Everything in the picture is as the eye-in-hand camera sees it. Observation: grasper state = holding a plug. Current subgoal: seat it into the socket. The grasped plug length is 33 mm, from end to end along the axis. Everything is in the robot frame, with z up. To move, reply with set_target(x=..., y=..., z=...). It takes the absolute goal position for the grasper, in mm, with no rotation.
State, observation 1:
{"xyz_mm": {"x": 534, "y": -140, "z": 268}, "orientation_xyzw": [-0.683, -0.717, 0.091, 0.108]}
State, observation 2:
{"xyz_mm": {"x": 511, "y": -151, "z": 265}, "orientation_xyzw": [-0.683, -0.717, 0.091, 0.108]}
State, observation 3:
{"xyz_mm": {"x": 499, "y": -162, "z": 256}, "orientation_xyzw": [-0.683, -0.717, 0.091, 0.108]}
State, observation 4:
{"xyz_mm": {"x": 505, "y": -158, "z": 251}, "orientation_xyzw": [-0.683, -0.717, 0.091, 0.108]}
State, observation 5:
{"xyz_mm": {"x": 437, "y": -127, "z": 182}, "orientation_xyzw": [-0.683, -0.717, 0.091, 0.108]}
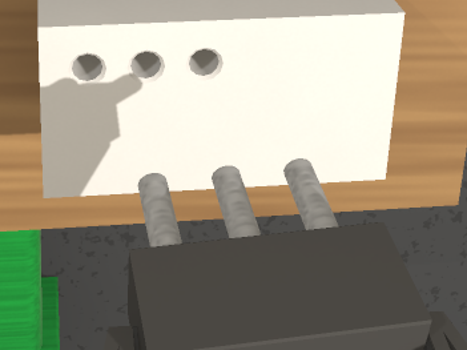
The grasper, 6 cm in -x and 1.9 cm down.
set_target(x=377, y=-127, z=163)
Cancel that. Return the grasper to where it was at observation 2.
set_target(x=511, y=-151, z=265)
